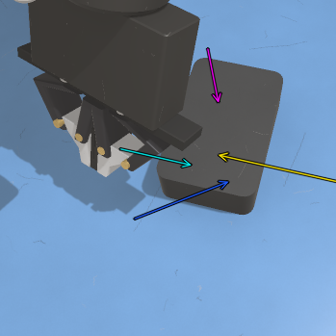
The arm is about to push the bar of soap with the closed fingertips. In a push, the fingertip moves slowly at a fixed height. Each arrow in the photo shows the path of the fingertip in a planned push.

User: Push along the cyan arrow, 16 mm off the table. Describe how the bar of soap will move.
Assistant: It slides, and turns counterclockwise by about 35° (seen from above).
